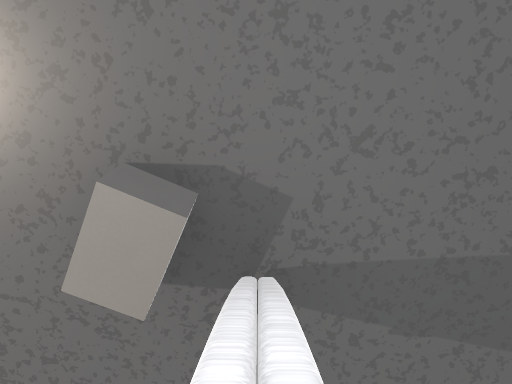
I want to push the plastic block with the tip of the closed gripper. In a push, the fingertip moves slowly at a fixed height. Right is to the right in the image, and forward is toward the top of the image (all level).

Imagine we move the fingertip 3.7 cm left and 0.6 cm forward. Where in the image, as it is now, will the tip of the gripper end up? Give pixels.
[137, 274]

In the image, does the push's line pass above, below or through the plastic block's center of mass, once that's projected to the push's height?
Below it

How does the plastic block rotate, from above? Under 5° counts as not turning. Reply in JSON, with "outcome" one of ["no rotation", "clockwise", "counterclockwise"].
{"outcome": "clockwise"}
